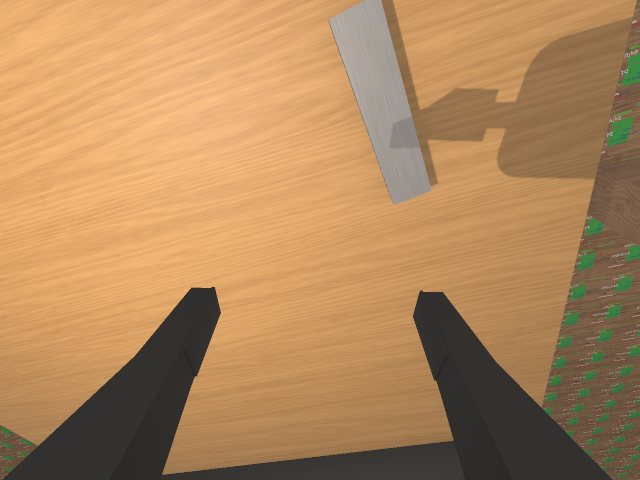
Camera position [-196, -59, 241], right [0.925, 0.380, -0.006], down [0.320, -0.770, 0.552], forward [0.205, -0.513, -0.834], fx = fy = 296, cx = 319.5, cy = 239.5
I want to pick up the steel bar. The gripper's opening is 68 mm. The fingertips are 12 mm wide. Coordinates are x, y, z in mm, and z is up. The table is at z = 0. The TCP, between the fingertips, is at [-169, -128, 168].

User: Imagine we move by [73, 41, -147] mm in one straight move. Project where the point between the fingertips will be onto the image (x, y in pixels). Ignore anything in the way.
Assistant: [432, 148]

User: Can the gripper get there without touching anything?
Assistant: Yes.

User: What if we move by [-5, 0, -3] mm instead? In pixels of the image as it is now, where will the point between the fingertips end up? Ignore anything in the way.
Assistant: [304, 290]

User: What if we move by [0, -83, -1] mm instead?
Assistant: [253, 412]

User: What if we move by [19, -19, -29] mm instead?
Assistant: [340, 294]

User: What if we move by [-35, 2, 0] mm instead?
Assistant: [218, 266]

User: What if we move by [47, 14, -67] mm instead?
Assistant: [408, 218]

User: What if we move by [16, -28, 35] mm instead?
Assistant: [331, 459]

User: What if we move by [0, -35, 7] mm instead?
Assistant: [282, 376]
